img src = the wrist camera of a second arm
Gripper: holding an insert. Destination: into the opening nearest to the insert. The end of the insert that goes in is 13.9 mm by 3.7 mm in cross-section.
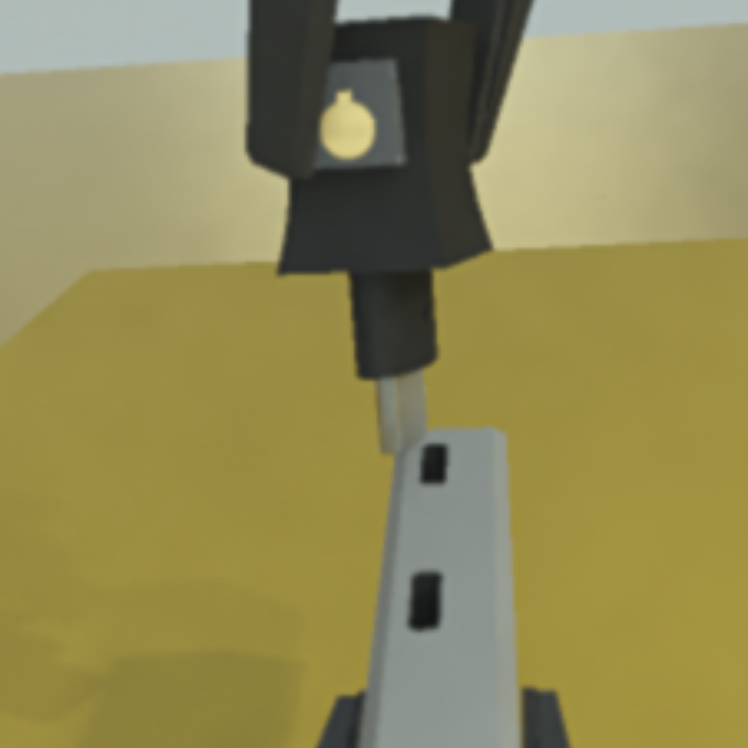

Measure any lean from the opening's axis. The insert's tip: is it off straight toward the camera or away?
Toward, by 13°.

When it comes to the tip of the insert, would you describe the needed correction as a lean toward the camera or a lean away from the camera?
Away

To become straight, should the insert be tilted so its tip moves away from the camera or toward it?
It should be tilted so its tip moves away from the camera.

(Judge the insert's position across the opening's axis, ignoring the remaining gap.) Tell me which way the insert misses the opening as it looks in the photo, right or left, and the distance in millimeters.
Left, 4 millimeters

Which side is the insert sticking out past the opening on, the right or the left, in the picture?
left
